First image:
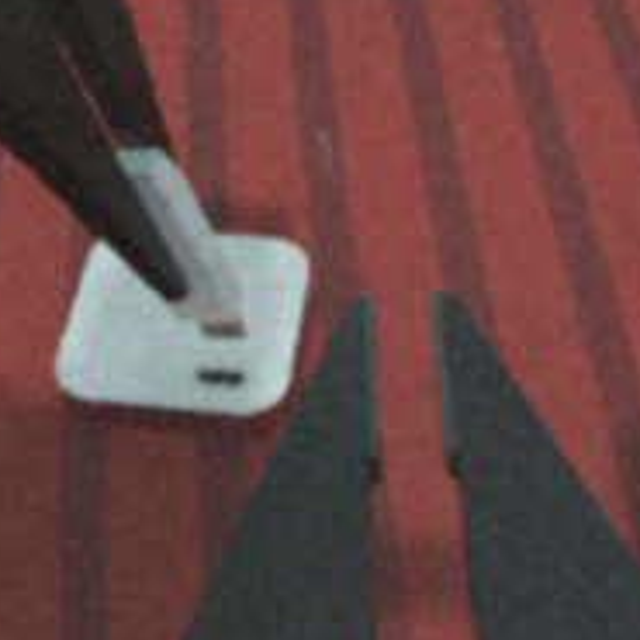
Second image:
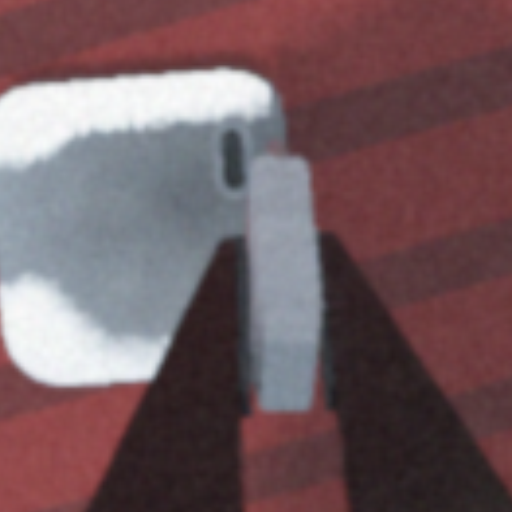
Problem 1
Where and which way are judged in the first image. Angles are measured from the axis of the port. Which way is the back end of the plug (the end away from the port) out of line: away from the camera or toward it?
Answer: Away from the camera
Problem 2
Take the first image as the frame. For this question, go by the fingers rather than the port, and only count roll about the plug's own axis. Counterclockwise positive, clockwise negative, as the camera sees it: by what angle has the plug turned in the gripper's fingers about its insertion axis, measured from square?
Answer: -8°
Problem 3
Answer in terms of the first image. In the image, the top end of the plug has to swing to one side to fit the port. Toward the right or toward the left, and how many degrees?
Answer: Toward the right, 16°
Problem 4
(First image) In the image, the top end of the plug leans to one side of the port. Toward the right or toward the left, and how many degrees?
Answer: Toward the left, 16°
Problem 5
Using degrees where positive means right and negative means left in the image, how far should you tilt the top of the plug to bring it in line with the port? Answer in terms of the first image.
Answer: 16°
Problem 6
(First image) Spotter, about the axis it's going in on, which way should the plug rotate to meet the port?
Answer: Counterclockwise
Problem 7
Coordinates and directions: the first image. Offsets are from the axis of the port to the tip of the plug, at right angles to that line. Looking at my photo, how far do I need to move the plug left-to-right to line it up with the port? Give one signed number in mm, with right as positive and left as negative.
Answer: -1.9 mm
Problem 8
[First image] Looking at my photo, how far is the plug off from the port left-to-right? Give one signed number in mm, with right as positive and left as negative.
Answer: +1.9 mm
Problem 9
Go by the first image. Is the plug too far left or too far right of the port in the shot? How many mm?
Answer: Right, 1.9 mm
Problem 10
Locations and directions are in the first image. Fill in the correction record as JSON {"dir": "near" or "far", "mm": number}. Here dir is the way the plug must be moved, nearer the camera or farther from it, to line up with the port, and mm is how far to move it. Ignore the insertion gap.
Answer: {"dir": "far", "mm": 6.1}
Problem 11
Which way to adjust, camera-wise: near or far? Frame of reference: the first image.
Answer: Far.
